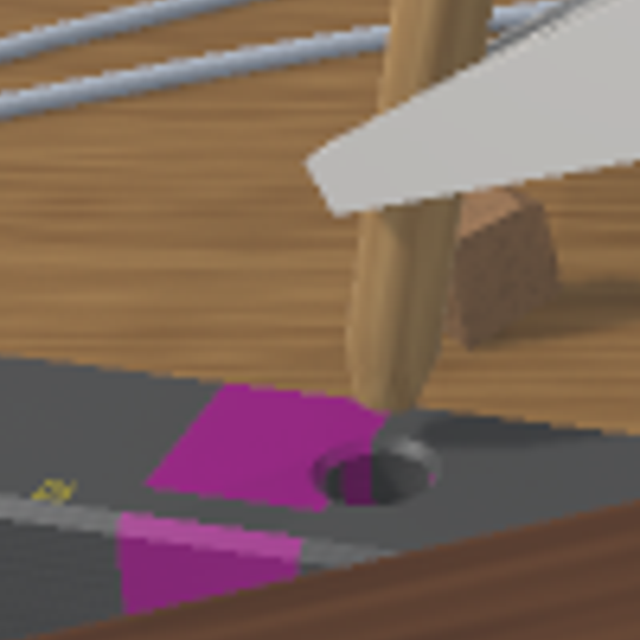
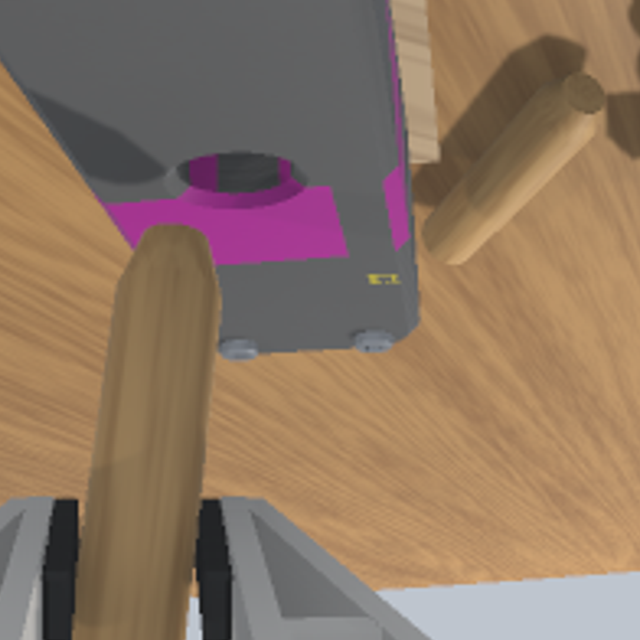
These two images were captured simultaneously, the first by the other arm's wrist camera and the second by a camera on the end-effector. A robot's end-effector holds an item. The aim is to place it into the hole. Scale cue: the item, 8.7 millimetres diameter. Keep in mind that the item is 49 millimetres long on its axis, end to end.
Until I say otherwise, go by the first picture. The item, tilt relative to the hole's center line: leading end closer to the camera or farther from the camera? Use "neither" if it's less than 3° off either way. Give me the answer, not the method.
neither
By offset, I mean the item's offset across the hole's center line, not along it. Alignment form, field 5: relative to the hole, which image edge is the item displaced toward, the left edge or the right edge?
Right edge
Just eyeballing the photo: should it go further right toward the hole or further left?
It should go further left.
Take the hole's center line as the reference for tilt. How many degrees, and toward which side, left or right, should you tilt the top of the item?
10.9 degrees, left
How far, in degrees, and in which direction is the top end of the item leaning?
10.9° to the right
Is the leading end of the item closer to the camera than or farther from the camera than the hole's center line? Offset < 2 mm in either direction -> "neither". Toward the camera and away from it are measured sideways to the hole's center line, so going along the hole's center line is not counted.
farther
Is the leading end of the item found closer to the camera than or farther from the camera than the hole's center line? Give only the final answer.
farther
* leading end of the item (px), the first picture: x=385, y=398
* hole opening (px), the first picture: x=376, y=471
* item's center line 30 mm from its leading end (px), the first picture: x=429, y=98
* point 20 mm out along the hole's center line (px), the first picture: x=361, y=273
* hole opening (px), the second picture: x=236, y=182
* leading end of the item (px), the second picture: x=175, y=240
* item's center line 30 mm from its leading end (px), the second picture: x=132, y=590
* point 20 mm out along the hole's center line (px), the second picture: x=241, y=417
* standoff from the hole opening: 4.4 mm
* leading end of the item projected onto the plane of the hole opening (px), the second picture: x=175, y=191
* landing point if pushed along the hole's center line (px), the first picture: x=388, y=440
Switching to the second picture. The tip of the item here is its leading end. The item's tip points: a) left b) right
b
